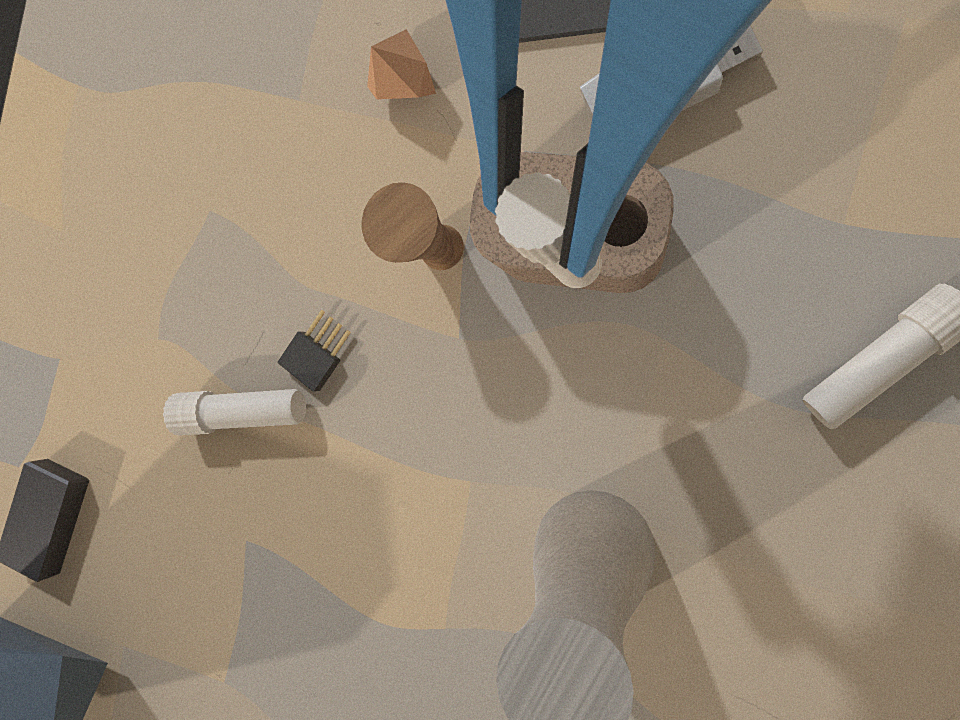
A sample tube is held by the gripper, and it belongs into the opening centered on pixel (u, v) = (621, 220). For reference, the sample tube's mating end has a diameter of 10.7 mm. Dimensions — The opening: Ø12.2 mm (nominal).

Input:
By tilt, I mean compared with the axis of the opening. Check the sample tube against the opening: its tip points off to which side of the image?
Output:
Right
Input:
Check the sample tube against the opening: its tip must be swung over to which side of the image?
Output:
Left
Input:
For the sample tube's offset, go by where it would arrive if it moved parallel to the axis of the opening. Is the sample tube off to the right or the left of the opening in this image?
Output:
The left
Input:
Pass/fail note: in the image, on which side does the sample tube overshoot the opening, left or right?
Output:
Left
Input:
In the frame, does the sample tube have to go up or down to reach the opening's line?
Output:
It has to go up in the frame.
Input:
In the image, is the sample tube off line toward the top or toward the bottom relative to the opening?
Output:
Toward the bottom
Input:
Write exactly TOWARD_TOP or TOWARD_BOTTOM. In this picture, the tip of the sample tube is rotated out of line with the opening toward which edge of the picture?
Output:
TOWARD_BOTTOM
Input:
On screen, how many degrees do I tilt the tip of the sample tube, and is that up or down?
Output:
4.9°, up
